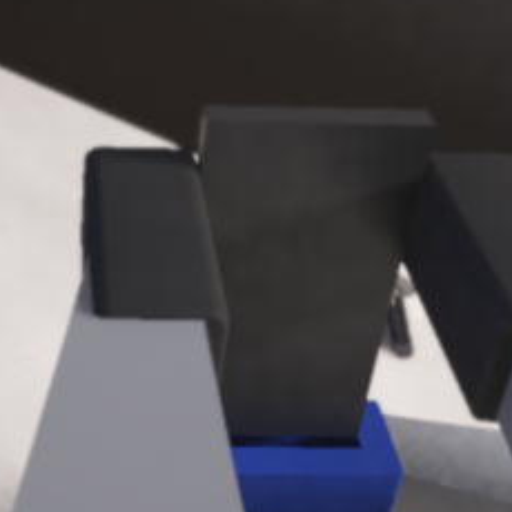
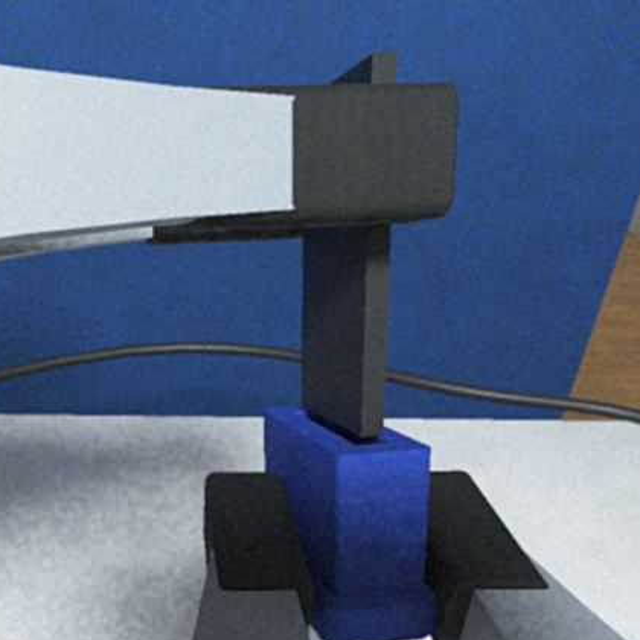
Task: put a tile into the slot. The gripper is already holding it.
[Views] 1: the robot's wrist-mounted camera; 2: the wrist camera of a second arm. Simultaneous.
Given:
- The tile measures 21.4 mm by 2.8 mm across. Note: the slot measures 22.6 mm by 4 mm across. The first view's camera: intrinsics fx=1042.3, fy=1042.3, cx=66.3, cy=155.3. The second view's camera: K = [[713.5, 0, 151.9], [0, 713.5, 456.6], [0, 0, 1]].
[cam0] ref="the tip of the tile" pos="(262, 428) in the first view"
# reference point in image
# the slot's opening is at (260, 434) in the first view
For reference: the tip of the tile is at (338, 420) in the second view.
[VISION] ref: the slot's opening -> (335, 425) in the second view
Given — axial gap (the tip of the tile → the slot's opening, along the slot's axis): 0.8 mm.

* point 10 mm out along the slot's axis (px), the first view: (272, 370)
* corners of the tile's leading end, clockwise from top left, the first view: (168, 417), (351, 420), (357, 438), (170, 435)
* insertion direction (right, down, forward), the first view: [-0.03, 0.84, 0.54]
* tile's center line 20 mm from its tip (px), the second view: (341, 265)
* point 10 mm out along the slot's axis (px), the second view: (337, 350)
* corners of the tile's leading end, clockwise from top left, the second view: (301, 406), (319, 405), (383, 436), (361, 438)
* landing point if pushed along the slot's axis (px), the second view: (337, 425)
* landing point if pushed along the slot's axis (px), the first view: (261, 432)
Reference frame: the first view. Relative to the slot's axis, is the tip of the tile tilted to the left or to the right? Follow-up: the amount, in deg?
0°
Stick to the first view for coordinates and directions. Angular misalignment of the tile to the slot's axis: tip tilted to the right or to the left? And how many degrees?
0°
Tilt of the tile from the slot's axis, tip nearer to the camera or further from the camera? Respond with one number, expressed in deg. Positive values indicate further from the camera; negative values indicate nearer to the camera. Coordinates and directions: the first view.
0
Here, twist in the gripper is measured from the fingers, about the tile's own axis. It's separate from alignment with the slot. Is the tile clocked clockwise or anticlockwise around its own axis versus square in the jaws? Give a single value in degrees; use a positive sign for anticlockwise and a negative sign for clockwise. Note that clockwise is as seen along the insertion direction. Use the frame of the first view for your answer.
0
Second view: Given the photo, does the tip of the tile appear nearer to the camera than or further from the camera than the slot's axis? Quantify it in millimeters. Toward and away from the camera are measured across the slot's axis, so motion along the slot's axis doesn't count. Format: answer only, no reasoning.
0.0 mm
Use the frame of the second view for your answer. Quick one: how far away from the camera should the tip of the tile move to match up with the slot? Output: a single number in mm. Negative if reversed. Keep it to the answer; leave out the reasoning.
0.0
